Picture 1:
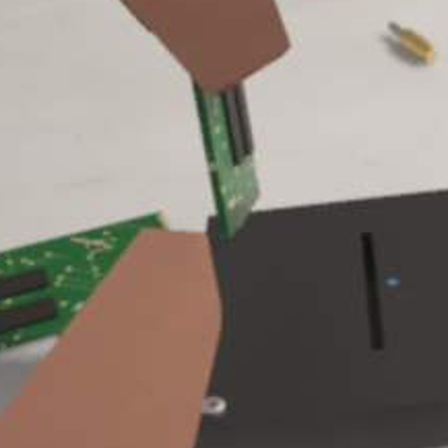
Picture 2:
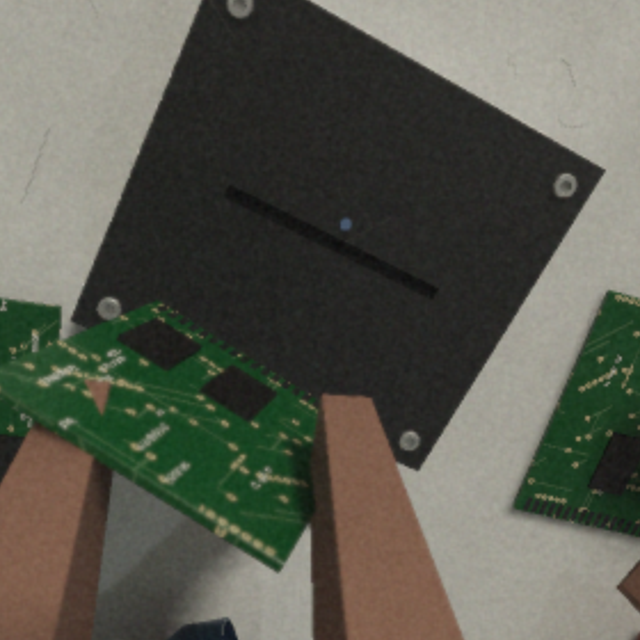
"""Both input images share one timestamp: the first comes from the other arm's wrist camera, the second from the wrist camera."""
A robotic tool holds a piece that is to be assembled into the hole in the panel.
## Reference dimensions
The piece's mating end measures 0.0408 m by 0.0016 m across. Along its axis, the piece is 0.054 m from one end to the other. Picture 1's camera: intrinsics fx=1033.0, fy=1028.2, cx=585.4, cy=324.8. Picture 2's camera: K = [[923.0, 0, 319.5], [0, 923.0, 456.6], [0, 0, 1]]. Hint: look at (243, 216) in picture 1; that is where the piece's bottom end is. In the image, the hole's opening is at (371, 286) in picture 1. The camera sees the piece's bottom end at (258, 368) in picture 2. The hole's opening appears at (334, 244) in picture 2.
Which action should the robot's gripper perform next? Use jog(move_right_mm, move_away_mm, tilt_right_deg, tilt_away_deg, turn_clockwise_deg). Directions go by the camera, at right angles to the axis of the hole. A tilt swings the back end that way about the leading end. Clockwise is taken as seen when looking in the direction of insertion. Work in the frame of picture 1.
jog(20.7, -6.9, -2, -19, -2)
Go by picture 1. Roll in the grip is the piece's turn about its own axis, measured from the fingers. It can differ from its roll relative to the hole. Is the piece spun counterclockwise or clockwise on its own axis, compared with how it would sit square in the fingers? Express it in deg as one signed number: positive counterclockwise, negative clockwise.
-25
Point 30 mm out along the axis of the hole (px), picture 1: (349, 146)
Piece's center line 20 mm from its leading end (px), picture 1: (223, 107)
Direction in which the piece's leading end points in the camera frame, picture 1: [0.08, 0.95, 0.31]
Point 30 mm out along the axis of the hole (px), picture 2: (353, 296)
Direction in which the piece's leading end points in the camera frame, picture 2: [0.21, -0.31, 0.93]
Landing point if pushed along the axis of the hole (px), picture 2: (257, 335)
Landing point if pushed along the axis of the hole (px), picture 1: (259, 286)
